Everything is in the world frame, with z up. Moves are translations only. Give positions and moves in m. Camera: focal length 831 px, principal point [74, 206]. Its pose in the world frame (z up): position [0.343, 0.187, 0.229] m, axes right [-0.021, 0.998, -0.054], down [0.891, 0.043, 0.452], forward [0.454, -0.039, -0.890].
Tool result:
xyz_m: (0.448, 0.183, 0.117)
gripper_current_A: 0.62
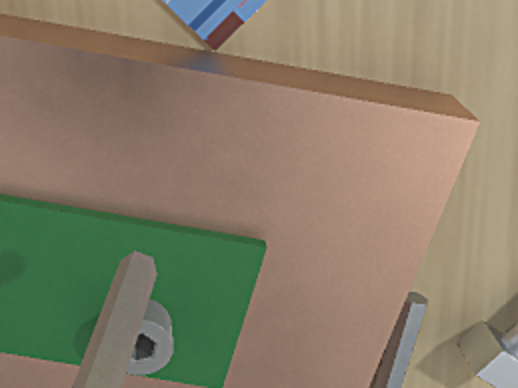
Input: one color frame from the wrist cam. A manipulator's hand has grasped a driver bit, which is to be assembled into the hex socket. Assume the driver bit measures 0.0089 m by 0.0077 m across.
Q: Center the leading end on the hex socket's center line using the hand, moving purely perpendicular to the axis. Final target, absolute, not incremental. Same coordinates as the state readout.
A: (0.491, 0.186, 0.117)

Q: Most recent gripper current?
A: 0.62 A

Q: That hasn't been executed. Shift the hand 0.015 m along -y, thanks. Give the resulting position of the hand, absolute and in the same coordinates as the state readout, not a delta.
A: (0.448, 0.168, 0.117)
